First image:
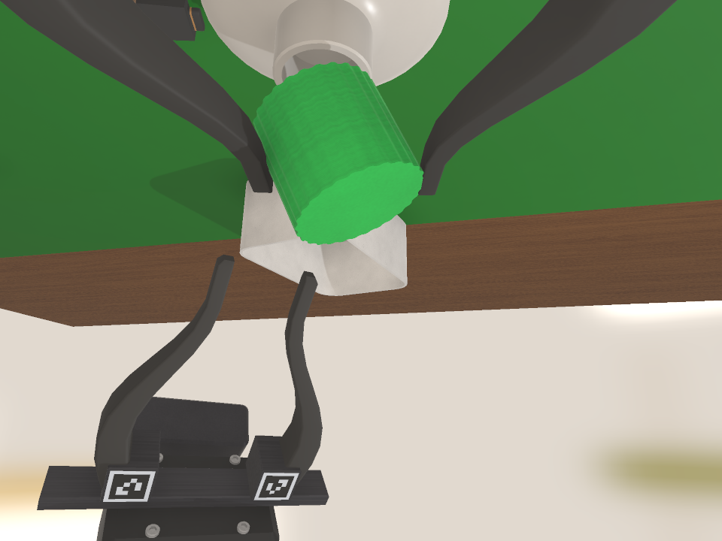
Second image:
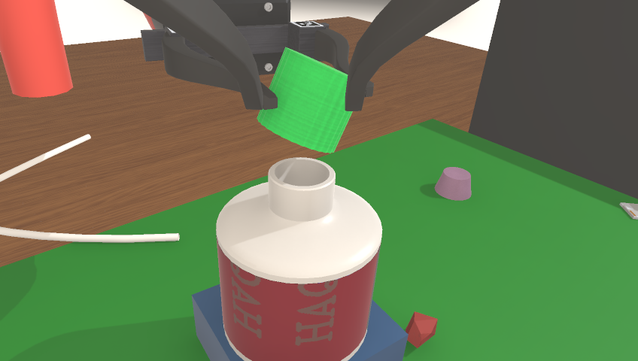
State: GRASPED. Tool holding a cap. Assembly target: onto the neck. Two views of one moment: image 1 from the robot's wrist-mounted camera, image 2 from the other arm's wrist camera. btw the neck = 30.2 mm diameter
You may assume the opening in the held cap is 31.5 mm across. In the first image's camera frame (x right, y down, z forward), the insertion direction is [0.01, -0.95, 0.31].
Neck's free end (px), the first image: (322, 79)
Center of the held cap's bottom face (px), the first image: (315, 114)
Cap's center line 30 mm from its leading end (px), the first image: (358, 201)
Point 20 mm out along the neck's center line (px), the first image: (320, 136)
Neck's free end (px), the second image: (302, 172)
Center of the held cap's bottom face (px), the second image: (296, 134)
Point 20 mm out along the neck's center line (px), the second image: (303, 131)
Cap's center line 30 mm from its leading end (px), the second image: (323, 69)
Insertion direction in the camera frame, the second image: [-0.05, 0.86, 0.50]
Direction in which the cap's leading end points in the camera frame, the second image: [-0.40, 0.88, 0.26]
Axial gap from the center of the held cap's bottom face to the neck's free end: 16 mm
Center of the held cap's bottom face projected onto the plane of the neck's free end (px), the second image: (295, 167)
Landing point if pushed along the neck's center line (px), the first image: (318, 67)
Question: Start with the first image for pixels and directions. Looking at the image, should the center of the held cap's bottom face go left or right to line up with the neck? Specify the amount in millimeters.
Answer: Right, 2 mm
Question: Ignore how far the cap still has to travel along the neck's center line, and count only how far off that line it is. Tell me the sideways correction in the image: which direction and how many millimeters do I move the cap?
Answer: Right, 2 mm
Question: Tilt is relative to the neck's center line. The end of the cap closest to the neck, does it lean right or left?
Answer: It leans left.
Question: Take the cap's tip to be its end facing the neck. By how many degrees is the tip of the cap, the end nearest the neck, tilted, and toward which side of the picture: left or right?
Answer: 24° to the left
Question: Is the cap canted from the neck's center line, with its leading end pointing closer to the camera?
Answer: No
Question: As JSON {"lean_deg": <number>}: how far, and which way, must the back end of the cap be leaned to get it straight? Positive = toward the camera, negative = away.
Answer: {"lean_deg": -5}
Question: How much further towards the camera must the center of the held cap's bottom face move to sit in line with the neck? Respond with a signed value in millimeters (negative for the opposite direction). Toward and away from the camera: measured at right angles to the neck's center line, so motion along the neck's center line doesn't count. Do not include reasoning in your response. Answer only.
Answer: -5
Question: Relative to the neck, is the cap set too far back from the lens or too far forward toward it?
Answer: Too far forward toward the lens, 5 mm.
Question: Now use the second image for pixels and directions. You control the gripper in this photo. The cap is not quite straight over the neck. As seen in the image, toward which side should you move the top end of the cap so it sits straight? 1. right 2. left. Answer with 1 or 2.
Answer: 2
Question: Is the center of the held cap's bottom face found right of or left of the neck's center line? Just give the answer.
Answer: Left
